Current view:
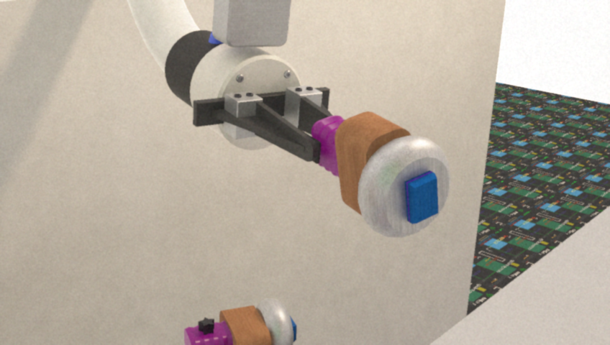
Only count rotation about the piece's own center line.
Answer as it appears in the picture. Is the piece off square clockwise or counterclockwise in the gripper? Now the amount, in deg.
Counterclockwise, 14 degrees
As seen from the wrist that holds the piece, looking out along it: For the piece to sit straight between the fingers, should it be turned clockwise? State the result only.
No
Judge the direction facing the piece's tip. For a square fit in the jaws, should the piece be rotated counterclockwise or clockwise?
Clockwise
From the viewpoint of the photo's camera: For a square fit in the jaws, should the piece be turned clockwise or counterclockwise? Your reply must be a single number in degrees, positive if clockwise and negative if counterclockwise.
14
